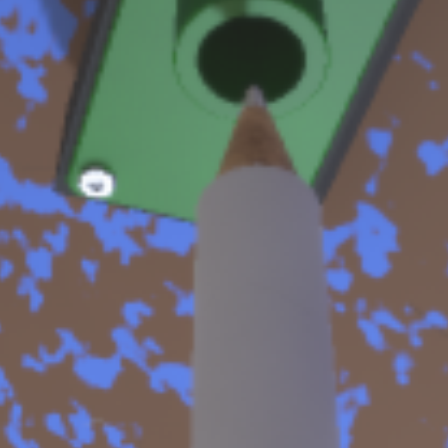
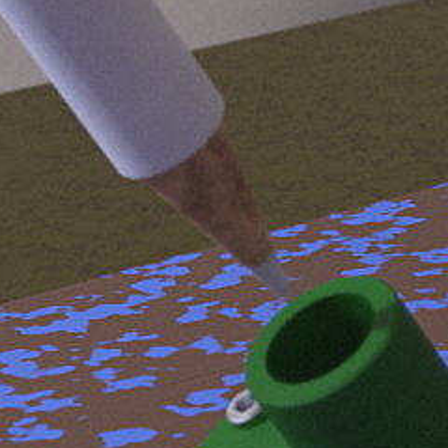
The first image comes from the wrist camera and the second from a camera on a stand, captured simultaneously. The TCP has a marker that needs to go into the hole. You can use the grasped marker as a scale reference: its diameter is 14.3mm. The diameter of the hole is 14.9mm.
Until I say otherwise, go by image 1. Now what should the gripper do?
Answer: It's lined up and straight, so push it straight in.
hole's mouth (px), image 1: (251, 61)
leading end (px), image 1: (253, 91)
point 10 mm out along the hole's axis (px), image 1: (252, 100)
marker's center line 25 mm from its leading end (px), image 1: (258, 207)
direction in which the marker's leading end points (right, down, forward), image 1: [0.00, -0.80, 0.60]
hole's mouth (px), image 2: (319, 337)
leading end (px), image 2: (286, 293)
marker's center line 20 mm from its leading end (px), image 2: (198, 173)
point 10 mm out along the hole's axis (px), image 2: (277, 280)
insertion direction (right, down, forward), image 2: [0.54, 0.70, 0.46]
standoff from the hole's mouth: 7.8 mm
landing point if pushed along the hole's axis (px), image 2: (319, 338)
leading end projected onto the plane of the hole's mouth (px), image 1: (252, 60)
